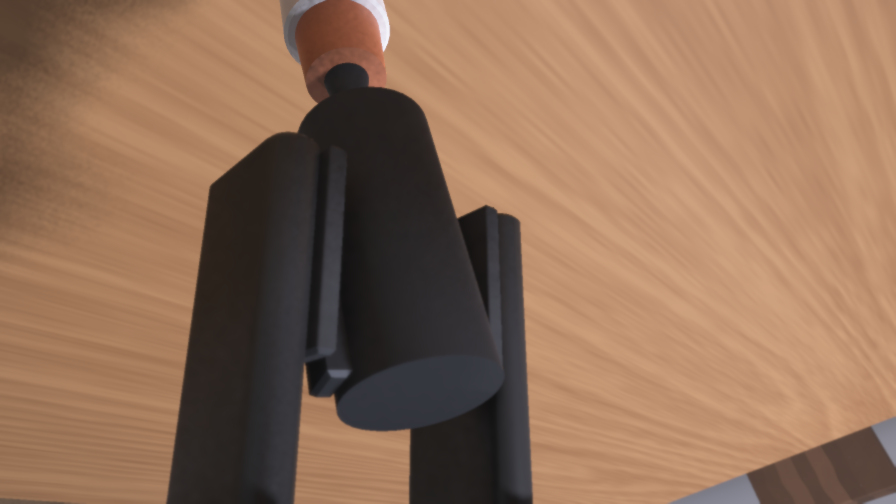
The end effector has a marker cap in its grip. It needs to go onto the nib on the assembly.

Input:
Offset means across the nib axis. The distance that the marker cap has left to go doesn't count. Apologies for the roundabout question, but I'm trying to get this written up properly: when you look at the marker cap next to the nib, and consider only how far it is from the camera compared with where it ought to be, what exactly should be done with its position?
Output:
Move it farther from the camera
